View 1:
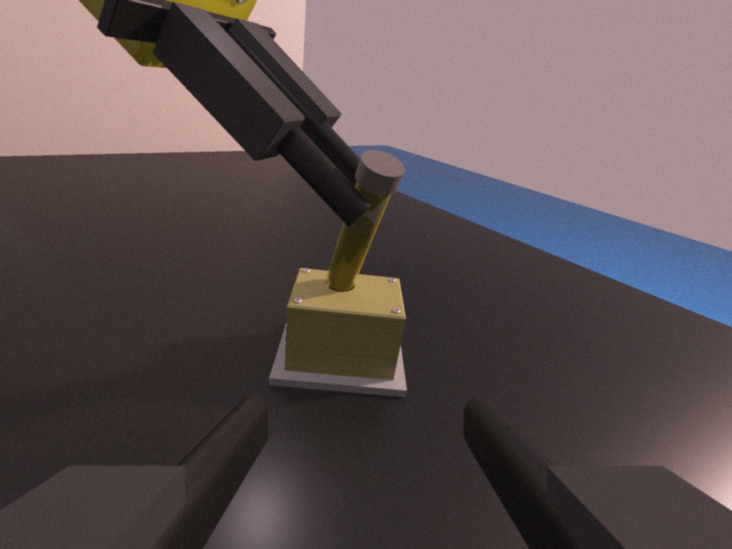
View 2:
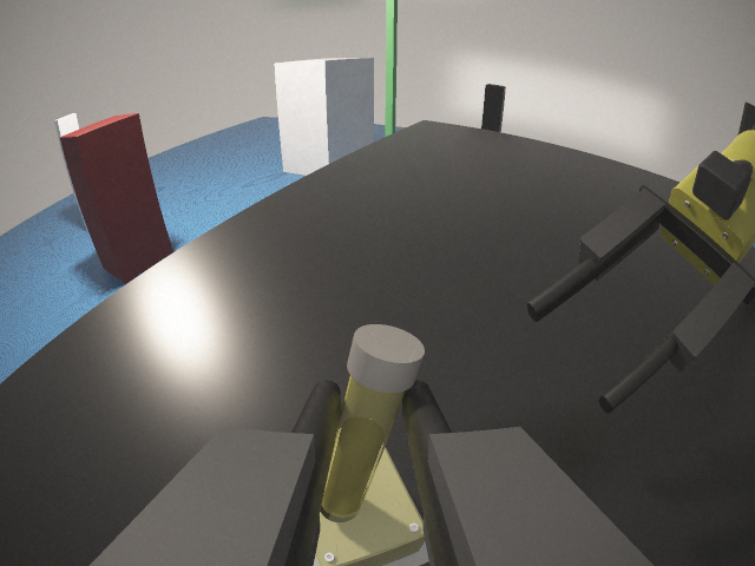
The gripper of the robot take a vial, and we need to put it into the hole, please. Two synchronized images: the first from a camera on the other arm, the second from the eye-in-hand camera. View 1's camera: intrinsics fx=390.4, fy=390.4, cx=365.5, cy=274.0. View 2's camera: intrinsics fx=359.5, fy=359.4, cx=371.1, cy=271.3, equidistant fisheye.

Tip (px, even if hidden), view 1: (339, 280)
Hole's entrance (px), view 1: (340, 284)
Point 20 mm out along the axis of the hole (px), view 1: (343, 256)
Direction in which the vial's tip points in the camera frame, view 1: [-0.29, 0.67, 0.69]
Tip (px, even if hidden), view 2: (340, 502)
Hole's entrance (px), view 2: (339, 503)
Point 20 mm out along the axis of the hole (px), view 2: (336, 489)
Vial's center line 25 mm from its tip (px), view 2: (351, 470)
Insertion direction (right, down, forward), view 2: [0.00, 0.82, 0.58]
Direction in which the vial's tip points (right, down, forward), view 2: [-0.22, 0.92, 0.32]
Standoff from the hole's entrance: 3.1 mm
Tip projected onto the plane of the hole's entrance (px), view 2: (341, 504)
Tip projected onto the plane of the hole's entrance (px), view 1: (339, 284)
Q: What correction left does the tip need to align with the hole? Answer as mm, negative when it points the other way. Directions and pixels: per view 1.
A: -0.6
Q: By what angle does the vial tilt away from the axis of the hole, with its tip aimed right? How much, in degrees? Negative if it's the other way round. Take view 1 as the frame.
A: -10
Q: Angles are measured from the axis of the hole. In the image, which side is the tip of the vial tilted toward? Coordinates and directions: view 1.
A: Left
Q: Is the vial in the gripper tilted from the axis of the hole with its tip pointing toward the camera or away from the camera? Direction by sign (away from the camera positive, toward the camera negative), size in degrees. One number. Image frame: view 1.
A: 18
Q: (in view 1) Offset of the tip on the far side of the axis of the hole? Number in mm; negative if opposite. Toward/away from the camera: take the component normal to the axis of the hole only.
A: -0.7
